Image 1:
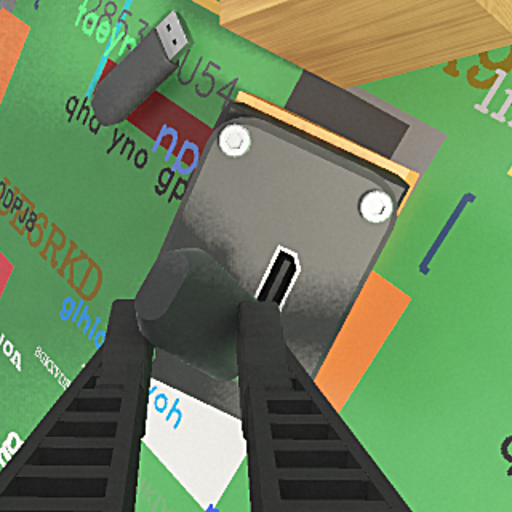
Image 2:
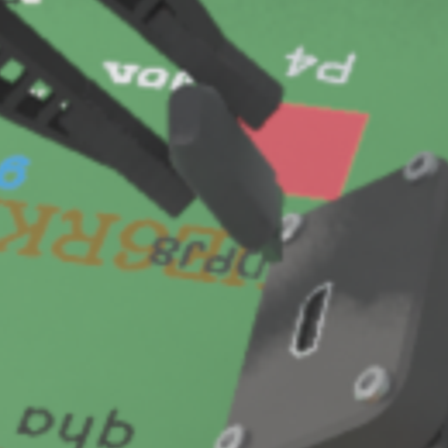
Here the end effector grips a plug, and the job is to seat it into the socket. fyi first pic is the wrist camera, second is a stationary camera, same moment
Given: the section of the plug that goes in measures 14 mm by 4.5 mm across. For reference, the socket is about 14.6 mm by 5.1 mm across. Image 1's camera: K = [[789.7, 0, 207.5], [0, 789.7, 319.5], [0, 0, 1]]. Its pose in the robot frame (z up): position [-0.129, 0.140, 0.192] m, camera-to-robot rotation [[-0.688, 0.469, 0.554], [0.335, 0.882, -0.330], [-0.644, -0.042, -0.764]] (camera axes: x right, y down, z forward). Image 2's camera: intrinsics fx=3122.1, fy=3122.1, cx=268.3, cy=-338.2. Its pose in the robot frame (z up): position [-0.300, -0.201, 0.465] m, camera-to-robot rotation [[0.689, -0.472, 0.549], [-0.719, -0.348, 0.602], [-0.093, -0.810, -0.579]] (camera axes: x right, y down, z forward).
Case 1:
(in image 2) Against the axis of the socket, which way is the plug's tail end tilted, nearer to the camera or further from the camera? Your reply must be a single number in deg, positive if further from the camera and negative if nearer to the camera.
-32

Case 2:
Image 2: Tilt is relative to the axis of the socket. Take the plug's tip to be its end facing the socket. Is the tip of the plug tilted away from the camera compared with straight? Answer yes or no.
yes

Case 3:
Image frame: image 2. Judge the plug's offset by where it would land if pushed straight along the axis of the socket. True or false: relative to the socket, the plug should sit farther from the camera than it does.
False
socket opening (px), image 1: [276, 285]
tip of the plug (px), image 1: [250, 351]
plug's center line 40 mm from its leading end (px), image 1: [174, 295]
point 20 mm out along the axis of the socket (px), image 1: [269, 307]
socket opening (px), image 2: [310, 321]
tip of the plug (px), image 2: [271, 227]
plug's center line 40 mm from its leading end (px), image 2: [194, 128]
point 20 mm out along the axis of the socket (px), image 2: [236, 250]
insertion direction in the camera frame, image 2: [0.64, 0.68, 0.35]
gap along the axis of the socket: 13.4 mm
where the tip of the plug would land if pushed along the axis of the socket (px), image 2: [319, 274]
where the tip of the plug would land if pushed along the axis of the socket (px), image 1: [256, 333]
